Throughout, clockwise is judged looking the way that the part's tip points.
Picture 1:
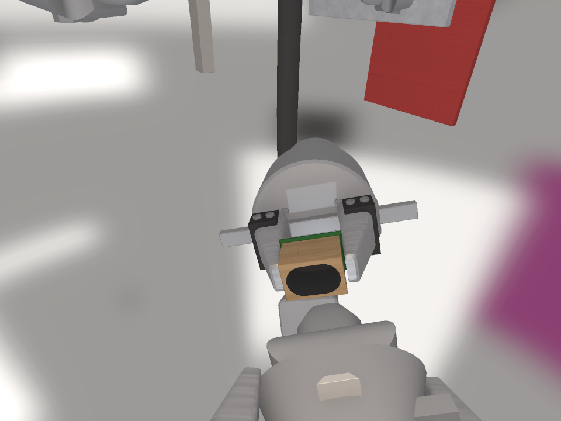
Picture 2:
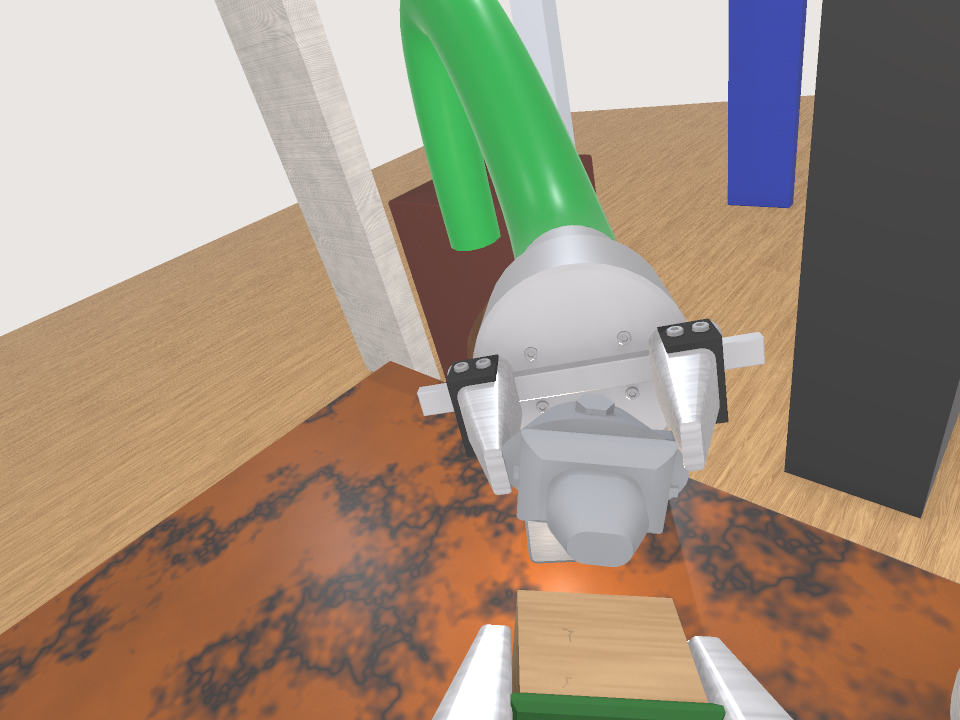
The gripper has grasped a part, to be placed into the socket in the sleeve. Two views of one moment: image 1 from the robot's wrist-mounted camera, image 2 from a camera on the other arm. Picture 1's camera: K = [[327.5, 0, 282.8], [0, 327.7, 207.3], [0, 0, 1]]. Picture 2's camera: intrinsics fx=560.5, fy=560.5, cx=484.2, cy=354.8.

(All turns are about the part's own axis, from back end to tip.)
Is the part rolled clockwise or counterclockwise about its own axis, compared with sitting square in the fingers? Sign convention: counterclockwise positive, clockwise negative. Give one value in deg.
14
